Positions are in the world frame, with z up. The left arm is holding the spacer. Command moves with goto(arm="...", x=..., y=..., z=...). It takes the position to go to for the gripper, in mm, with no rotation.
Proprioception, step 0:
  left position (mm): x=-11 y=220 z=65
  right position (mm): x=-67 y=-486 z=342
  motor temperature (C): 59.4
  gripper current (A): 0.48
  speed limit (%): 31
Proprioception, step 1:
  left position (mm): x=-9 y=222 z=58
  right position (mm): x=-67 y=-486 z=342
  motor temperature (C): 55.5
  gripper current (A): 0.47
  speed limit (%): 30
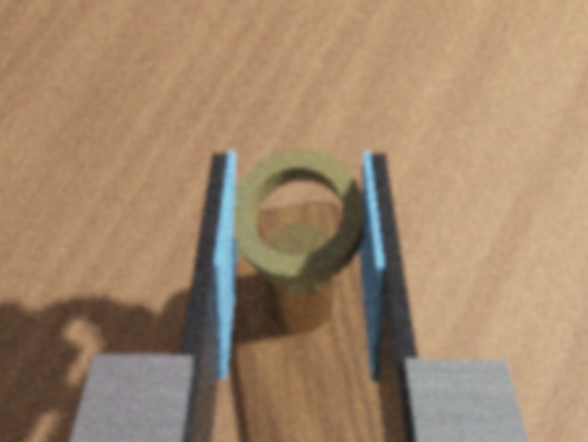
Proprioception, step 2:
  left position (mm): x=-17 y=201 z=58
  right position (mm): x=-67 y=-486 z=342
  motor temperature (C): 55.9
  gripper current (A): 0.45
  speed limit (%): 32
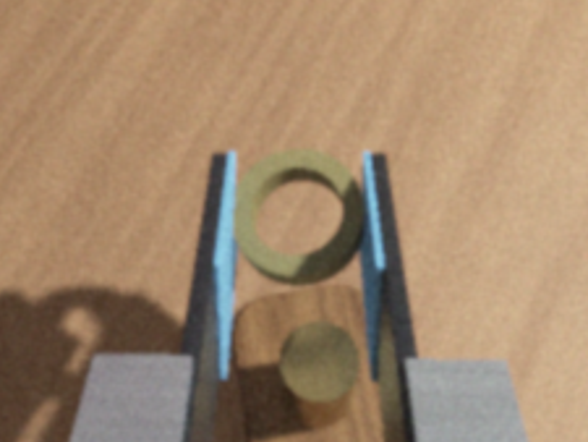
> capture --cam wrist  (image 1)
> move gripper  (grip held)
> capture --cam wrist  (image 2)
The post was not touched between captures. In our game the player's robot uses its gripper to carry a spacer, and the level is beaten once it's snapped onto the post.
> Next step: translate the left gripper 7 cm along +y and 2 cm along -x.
goto(arm="left", x=-37, y=271, z=58)
